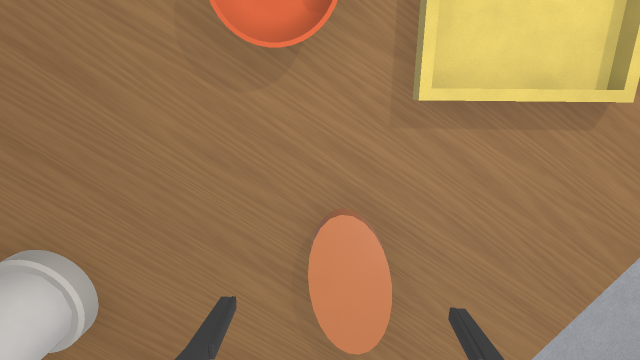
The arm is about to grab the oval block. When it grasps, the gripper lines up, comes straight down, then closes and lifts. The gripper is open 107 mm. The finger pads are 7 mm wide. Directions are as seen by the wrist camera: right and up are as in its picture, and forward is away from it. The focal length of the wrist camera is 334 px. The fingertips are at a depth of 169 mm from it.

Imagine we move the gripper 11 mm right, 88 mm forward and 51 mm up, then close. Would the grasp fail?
Yes.

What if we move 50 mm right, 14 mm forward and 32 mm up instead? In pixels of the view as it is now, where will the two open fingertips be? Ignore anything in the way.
(333, 235) and (530, 244)

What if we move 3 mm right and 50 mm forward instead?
(260, 274) and (423, 282)
